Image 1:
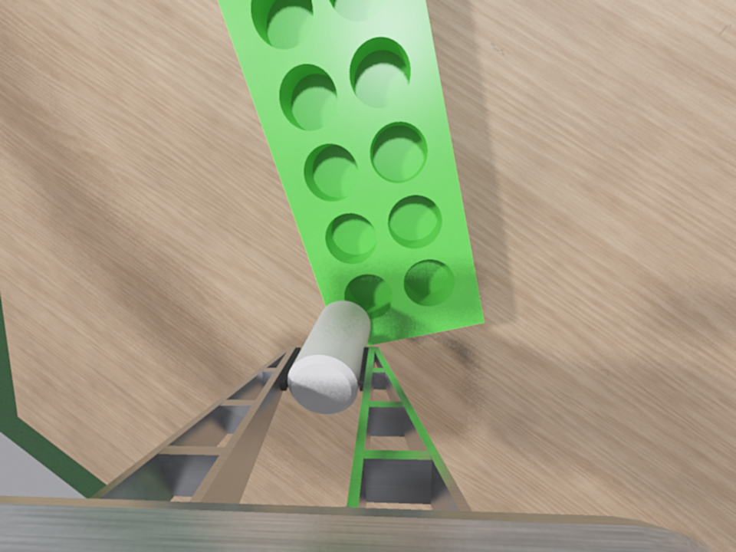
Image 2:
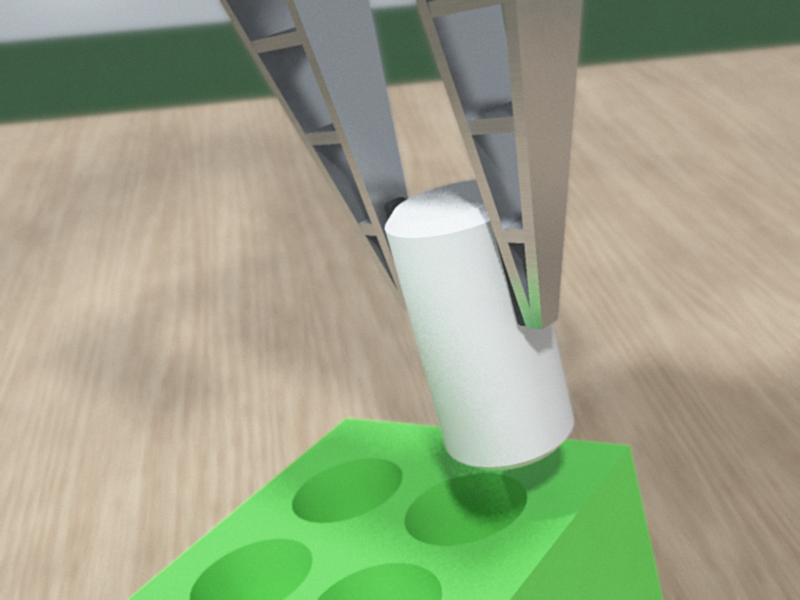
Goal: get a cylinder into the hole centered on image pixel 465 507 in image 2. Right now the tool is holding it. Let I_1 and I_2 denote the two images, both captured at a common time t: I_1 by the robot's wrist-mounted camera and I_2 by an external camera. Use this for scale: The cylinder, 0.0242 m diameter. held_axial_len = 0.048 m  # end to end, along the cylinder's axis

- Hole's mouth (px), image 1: (368, 297)
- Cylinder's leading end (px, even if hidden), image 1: (345, 322)
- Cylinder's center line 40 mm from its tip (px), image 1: (326, 375)
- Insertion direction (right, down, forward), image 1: [0.08, -0.35, 0.93]
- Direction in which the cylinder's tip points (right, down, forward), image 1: [0.10, -0.34, 0.94]
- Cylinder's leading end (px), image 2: (511, 439)
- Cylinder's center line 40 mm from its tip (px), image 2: (461, 241)
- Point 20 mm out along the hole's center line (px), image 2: (439, 417)
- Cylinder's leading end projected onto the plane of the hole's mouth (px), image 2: (527, 501)
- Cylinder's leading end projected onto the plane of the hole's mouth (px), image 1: (349, 310)

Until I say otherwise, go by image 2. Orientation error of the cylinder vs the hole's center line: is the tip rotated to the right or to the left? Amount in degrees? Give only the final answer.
0°

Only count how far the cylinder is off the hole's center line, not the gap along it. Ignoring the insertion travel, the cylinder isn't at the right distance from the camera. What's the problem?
It's too close to the camera.

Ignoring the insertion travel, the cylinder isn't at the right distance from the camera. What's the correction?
Move it farther from the camera.

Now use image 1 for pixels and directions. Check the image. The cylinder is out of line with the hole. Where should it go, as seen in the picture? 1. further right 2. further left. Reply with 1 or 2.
1

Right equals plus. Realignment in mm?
7.7 mm
